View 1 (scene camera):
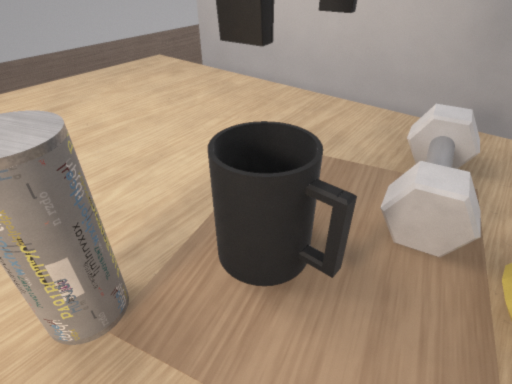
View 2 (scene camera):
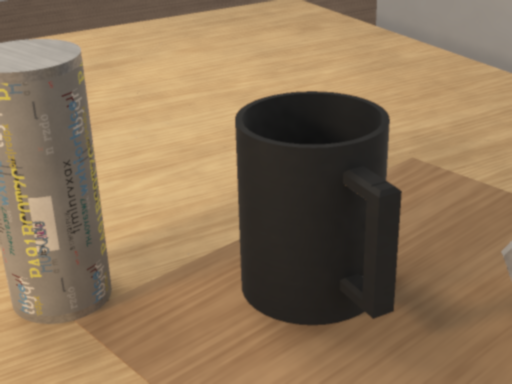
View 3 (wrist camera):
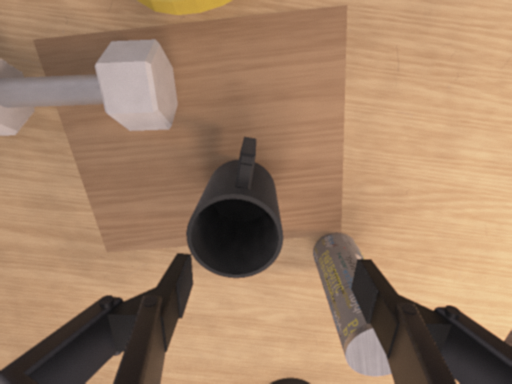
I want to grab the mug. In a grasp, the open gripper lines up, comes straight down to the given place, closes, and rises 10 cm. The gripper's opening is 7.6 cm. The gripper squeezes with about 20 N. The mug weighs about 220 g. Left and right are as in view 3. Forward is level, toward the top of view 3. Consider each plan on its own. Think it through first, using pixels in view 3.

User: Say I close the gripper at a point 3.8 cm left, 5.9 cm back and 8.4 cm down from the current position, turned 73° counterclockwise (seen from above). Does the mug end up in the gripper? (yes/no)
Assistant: Open fingertips: (208, 298) and (234, 227)
Their height above the table: 9.2 cm
Way in: clear.
The fingers overlap it by 0.6 cm from their tips.
Width at the pads: 0.4 cm
Once gripped, the pads press on it head-on.
Weight: about 220 g
Center of mass: (240, 202), 4.2 cm horizontally from the middle of where it's gripped
The pads can hold that.
Answer: yes

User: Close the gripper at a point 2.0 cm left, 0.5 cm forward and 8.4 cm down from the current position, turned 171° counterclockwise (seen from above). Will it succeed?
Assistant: Open fingertips: (189, 185) and (289, 203)
Their height above the table: 9.2 cm
Way in: clear.
The fingers overlap it by 0.5 cm from their tips.
They meet a corner or a slope.
That's too steep for friction to hold.
Answer: No

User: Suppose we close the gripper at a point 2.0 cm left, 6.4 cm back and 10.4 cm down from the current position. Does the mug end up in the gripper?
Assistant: Open fingertips: (201, 254) and (285, 257)
Their height above the table: 7.2 cm
Way in: clear.
The fingers overlap it by 2.6 cm from their tips.
They meet a corner or a slope.
That's too steep for friction to hold.
Answer: No

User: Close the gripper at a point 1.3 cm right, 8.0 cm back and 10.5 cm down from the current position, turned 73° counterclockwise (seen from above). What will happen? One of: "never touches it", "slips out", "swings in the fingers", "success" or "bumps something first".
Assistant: Open fingertips: (265, 299) and (295, 236)
Their height above the table: 7.1 cm
Way in: clear.
Between the pads: nothing. They close 0.6 cm to the side of it.
Answer: never touches it

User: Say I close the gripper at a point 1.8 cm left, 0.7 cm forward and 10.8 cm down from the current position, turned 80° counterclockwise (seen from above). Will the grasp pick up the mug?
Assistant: Open fingertips: (236, 220) and (253, 135)
Their height above the table: 6.7 cm
Way in: clear.
The fingers overlap it by 3.0 cm from their tips.
Width at the pads: 3.2 cm
Once gripped, the pads press on it about 5° from head-on.
Weight: about 220 g
Center of mass: (240, 202), 4.1 cm horizontally from the middle of where it's gripped
The pads can hold that.
Answer: Yes.
